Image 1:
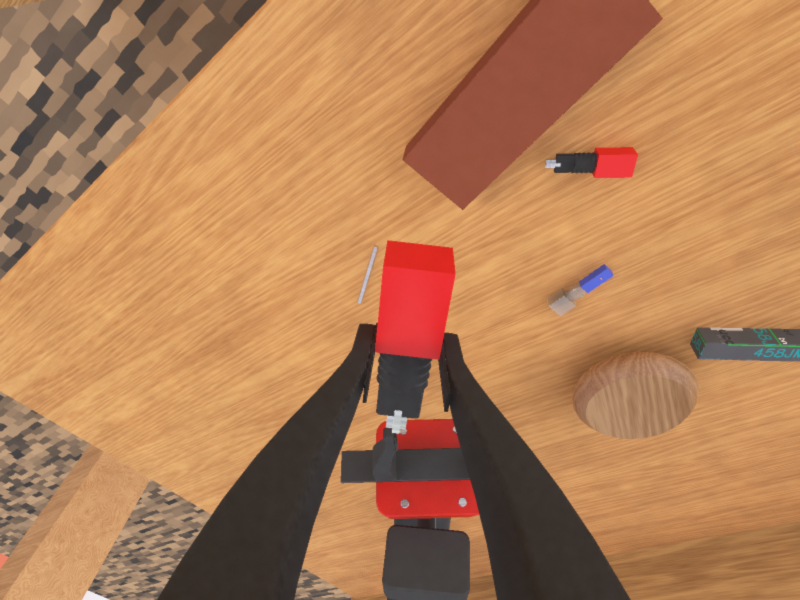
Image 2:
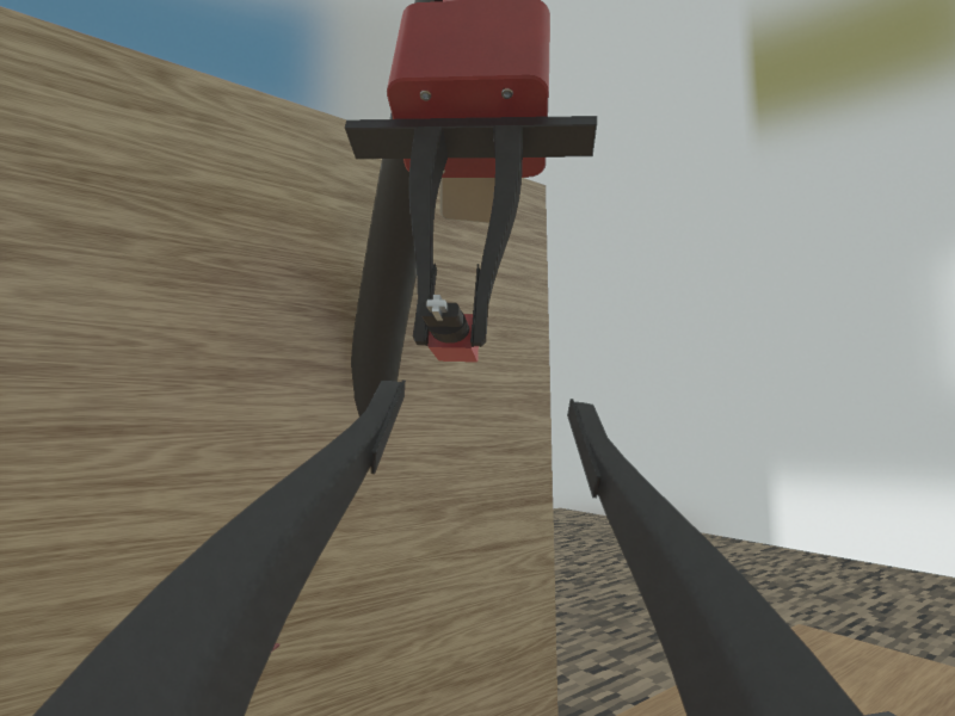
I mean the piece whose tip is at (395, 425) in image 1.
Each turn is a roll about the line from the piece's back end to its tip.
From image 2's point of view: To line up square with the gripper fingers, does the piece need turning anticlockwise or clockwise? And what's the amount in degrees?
0 degrees

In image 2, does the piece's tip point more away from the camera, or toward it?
Toward
